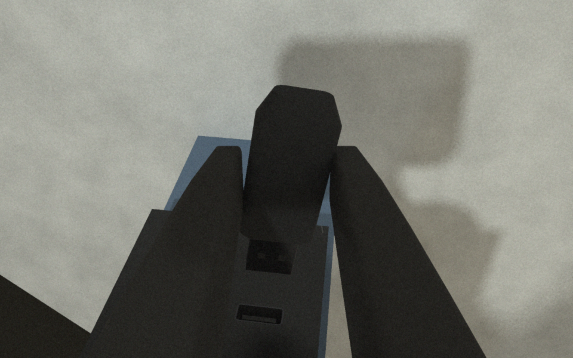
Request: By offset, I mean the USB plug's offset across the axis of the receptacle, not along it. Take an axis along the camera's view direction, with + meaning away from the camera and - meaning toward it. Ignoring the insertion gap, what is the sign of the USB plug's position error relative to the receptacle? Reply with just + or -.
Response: +
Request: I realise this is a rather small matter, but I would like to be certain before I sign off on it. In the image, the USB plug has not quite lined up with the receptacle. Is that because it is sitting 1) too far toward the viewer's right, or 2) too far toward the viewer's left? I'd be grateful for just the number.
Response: 1
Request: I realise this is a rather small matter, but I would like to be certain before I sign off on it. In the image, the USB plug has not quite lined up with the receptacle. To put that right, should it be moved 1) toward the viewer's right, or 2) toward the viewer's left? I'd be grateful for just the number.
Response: 2
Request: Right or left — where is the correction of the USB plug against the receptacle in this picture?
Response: Left
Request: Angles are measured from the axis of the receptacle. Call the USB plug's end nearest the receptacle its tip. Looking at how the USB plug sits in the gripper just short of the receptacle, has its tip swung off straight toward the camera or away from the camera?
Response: Its tip has swung 5° toward the camera.
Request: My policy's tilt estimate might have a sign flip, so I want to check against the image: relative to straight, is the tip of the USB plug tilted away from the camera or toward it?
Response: The tip is tilted toward the camera.
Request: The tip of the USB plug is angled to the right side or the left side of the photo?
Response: It is angled to the left side.
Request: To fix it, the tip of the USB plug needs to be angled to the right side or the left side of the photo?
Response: It needs to be angled to the right side.
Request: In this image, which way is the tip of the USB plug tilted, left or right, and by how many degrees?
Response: Left, 9 degrees
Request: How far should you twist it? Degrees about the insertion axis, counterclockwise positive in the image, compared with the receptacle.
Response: -8
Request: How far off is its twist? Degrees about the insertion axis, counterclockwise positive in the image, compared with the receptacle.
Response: +8
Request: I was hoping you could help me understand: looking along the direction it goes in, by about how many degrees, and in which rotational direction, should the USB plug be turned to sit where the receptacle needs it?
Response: 8° clockwise
